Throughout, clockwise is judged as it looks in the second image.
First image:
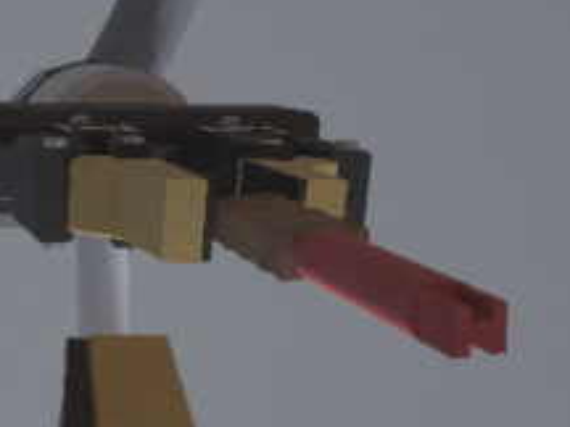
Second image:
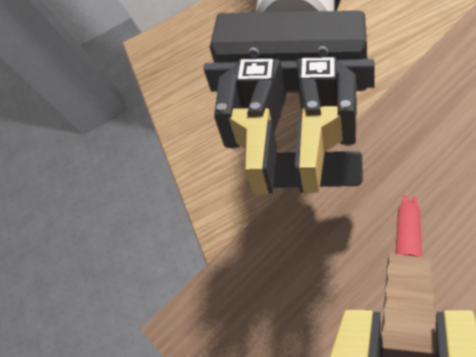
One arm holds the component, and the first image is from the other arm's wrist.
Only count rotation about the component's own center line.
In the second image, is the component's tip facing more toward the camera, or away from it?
Away
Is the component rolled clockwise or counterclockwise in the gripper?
Clockwise
